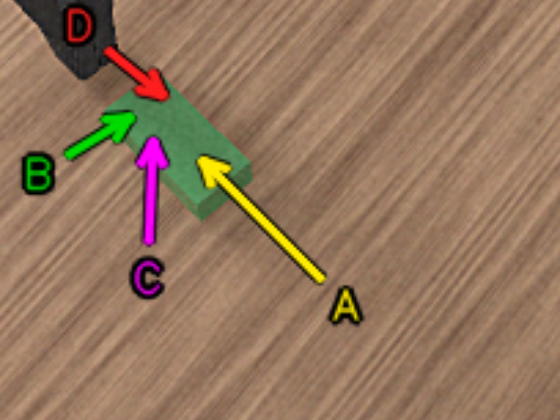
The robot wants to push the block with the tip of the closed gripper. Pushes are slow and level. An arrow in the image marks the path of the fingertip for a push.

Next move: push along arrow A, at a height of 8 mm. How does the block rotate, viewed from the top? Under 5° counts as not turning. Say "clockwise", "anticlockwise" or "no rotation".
no rotation
